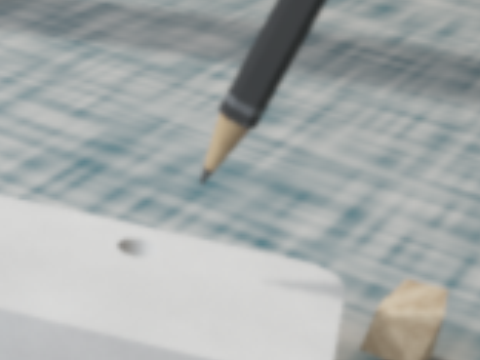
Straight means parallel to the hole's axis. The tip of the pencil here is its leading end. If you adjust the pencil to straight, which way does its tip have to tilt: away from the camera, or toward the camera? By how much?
Away from the camera, 7 degrees
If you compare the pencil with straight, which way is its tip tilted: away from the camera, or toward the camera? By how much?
Toward the camera, 7 degrees
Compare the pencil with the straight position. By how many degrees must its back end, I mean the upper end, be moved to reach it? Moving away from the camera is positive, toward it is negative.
-7°
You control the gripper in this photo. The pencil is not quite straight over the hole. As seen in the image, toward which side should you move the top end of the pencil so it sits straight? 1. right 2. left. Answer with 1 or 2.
2
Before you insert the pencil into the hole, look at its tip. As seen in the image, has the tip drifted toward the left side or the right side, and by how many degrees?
The left side, 17 degrees
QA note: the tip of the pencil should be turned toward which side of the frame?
Right
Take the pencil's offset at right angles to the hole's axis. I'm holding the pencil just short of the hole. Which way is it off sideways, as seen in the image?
Right.
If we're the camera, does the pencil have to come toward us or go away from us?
away from us
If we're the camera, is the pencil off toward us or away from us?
toward us
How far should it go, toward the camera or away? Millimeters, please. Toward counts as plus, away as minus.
-4.7 mm
